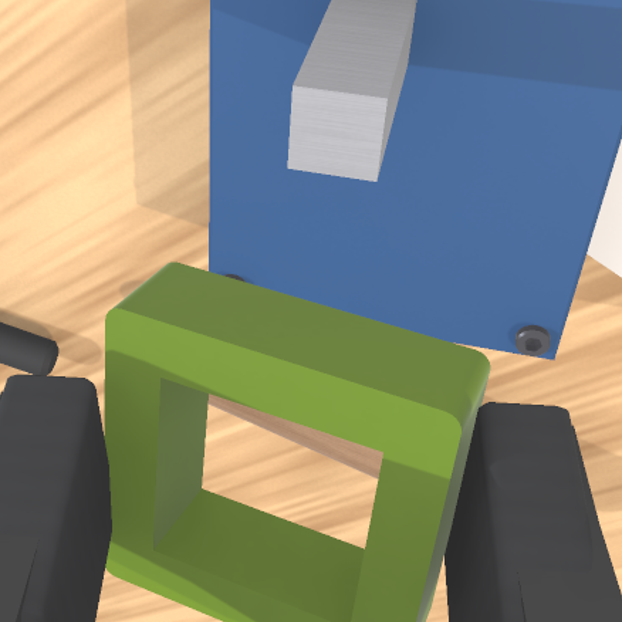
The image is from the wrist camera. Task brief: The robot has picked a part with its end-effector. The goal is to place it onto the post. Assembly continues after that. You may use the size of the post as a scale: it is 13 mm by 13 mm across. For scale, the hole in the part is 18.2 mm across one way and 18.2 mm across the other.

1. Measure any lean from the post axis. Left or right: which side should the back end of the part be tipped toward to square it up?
Right

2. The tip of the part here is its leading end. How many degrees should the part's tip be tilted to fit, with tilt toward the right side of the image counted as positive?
-13°

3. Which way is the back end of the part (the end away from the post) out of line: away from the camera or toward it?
Toward it

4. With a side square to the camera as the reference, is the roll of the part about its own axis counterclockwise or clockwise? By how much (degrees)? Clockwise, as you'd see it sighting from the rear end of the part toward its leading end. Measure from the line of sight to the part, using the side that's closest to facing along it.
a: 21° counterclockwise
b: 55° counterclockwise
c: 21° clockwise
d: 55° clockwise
a

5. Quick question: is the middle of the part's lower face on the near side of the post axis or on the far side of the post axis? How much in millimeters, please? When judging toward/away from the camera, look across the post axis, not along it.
Near side, 6.2 mm

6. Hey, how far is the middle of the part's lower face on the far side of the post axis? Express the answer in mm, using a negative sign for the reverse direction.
-6.2
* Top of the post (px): (335, 134)
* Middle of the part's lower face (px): (301, 442)
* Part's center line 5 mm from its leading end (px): (278, 475)
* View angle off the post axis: 30°
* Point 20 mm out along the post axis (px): (308, 211)
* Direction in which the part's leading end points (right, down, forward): [0.41, -0.44, 0.80]
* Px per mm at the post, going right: 7.2

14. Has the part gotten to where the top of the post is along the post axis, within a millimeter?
No
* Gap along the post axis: 63.4 mm
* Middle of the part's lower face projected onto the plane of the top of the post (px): (391, 109)
